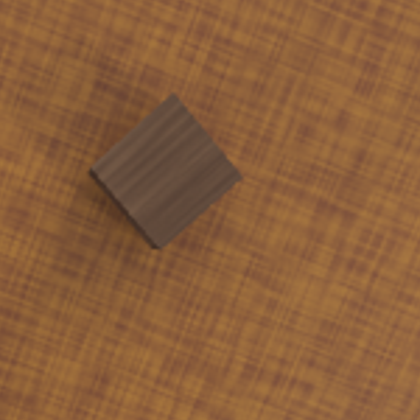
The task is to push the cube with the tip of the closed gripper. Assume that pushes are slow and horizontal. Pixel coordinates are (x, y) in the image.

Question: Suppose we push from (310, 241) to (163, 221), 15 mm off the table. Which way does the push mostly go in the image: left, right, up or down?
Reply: left

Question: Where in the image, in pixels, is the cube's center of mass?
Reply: (161, 175)

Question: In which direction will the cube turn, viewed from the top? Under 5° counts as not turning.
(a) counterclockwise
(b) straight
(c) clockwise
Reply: c
